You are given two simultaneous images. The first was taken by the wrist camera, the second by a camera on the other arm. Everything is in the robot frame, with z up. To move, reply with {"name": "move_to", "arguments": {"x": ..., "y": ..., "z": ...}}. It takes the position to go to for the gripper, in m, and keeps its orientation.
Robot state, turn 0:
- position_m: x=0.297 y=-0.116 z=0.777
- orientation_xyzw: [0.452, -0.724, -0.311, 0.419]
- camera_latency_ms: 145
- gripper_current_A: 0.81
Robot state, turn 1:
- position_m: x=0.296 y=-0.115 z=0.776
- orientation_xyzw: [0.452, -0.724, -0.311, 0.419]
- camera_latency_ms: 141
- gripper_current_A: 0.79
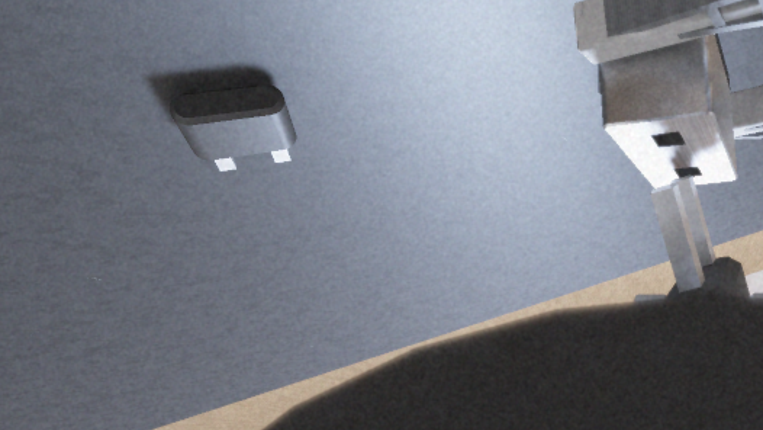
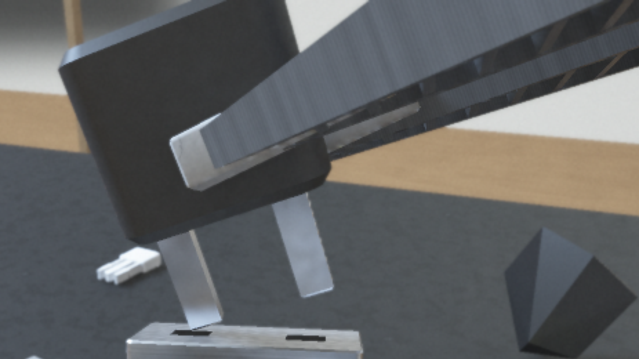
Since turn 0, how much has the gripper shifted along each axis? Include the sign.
x=-0.001 y=0.001 z=-0.001
